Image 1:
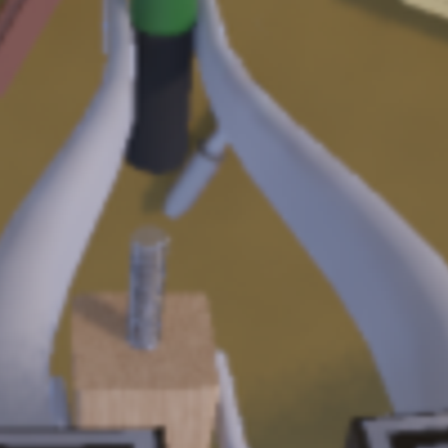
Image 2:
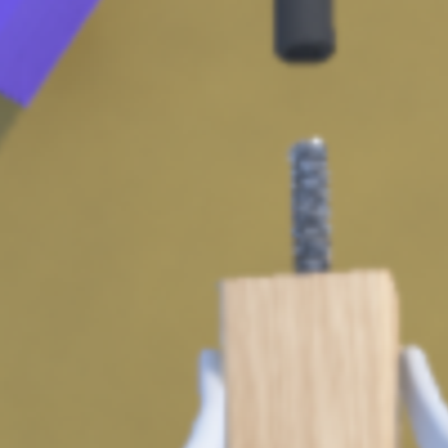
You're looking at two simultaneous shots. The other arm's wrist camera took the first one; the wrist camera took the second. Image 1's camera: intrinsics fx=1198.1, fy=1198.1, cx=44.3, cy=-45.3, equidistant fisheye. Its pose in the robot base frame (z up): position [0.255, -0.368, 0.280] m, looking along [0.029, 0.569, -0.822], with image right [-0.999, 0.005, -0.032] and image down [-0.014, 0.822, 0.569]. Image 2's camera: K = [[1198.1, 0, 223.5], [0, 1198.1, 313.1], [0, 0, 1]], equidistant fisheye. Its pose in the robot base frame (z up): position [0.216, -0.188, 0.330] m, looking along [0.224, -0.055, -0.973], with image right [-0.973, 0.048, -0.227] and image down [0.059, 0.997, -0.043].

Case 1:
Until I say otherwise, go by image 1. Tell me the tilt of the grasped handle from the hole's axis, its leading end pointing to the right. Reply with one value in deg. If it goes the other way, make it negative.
0.0
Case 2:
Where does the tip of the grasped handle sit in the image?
(150, 236)
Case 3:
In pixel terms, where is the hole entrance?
(154, 157)
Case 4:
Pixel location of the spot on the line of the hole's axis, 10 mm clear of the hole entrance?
(151, 208)
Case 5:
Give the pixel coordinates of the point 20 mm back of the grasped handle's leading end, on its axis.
(144, 326)
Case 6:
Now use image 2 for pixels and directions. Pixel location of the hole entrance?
(305, 54)
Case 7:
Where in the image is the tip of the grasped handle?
(308, 146)
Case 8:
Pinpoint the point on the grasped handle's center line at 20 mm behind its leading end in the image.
(312, 273)
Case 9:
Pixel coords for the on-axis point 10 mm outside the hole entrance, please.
(307, 113)
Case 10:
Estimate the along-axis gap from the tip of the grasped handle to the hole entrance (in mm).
15.6
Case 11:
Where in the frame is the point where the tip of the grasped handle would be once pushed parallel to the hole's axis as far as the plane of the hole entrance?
(305, 54)
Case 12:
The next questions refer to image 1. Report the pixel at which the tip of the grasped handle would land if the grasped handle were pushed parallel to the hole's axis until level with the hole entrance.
(154, 157)
